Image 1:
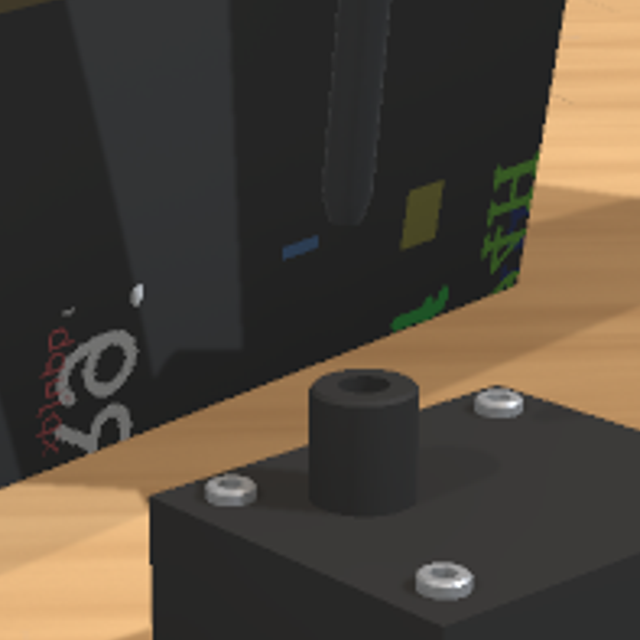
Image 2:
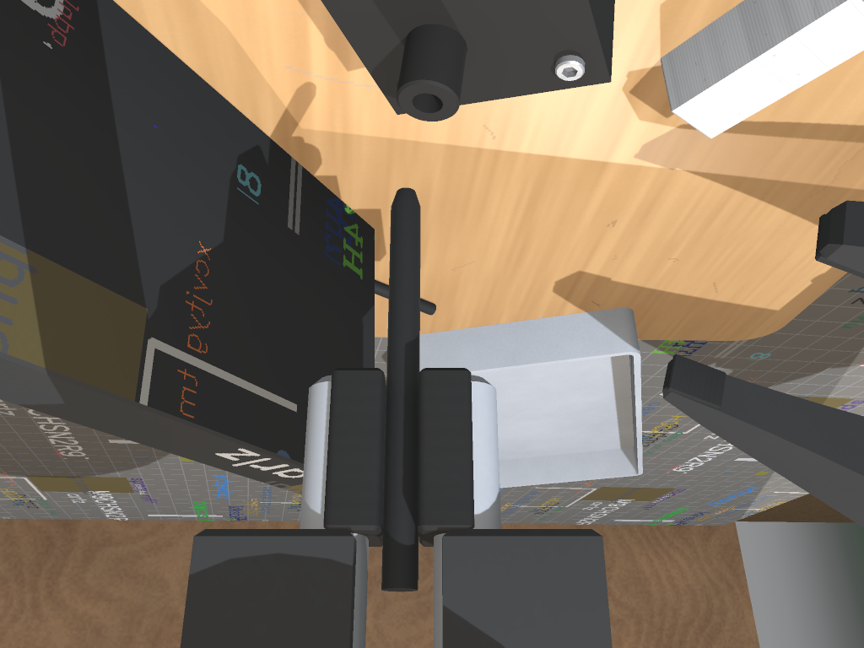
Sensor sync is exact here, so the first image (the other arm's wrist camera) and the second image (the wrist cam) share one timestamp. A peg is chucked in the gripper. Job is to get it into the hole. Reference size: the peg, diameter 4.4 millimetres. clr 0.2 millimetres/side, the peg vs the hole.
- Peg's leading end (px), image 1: (344, 220)
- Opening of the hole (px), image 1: (364, 384)
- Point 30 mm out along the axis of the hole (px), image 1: (367, 58)
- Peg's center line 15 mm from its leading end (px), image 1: (359, 57)
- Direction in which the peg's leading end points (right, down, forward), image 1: [0.02, 0.88, 0.48]
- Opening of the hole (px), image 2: (427, 103)
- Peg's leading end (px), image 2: (406, 193)
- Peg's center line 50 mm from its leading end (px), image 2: (400, 537)
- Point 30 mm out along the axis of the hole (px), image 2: (400, 278)
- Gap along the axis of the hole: 15 mm
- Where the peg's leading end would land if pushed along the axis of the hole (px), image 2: (419, 108)
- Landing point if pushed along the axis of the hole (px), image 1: (343, 382)
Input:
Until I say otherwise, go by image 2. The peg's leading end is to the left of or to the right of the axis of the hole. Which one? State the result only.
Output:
Left
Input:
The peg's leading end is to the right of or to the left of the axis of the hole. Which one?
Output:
Left
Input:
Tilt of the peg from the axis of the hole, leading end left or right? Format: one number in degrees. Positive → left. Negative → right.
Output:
+7
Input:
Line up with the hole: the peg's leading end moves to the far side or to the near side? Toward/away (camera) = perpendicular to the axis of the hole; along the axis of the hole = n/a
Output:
Near side
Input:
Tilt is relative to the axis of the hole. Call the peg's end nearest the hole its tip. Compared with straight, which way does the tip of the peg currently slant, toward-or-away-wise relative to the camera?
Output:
Away from the camera
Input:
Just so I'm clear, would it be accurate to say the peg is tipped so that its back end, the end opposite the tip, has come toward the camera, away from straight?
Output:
Yes
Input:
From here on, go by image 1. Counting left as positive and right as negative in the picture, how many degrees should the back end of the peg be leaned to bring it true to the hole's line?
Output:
4°
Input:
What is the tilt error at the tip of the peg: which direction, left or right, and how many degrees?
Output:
Left, 4°
